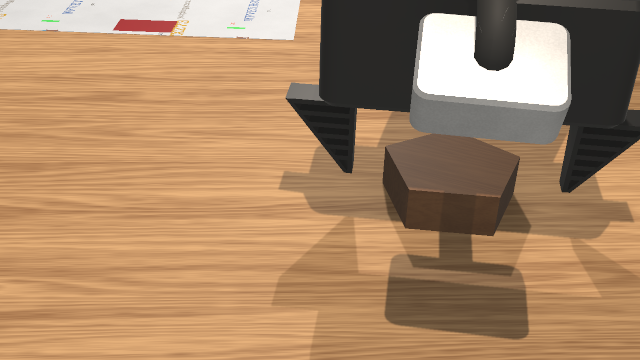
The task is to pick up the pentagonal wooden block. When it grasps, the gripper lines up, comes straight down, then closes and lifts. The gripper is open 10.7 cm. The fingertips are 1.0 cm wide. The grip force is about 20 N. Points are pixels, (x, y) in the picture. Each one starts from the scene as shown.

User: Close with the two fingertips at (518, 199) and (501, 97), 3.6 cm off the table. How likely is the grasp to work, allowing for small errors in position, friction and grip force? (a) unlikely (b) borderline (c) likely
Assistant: a

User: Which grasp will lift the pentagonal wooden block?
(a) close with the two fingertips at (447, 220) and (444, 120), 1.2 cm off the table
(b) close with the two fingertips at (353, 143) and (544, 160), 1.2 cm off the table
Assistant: (a)

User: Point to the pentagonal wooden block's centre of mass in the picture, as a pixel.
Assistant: (450, 181)

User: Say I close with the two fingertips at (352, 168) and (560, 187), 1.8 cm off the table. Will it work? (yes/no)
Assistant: yes

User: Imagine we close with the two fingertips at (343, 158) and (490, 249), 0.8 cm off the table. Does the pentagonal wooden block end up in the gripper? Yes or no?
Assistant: No

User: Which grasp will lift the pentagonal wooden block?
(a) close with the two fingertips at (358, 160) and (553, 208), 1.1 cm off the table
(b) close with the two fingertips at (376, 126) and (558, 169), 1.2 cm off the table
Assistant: (a)

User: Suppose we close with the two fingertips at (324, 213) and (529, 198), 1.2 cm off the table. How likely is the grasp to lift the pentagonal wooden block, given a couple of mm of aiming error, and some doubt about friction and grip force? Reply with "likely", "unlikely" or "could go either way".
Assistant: could go either way

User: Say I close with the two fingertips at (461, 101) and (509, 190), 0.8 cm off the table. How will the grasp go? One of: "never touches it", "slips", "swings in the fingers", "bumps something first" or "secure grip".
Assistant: bumps something first

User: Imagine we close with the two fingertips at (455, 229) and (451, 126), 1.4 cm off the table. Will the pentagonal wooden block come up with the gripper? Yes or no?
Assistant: Yes
